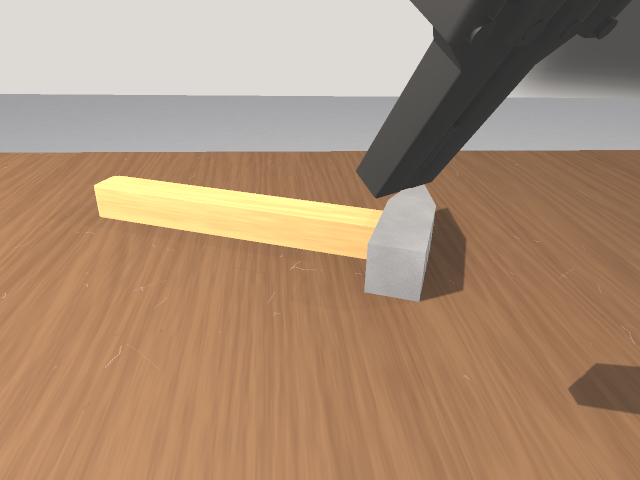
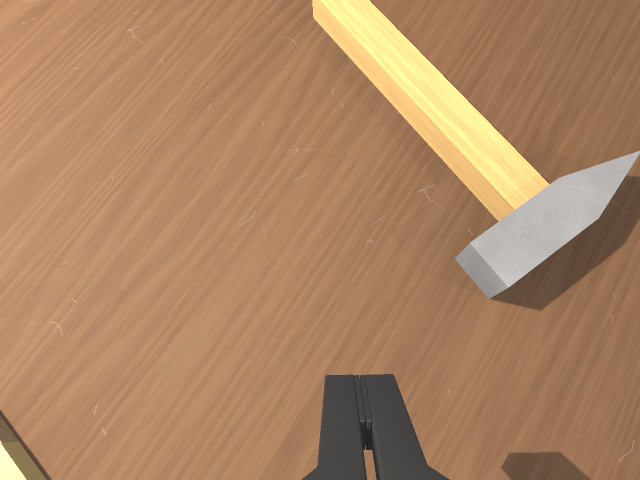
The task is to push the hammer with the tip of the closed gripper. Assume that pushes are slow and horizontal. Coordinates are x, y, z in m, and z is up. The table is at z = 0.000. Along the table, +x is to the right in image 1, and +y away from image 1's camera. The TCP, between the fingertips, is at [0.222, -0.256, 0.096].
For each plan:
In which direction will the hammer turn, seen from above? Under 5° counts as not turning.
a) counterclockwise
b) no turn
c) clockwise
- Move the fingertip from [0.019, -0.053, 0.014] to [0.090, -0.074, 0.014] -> b
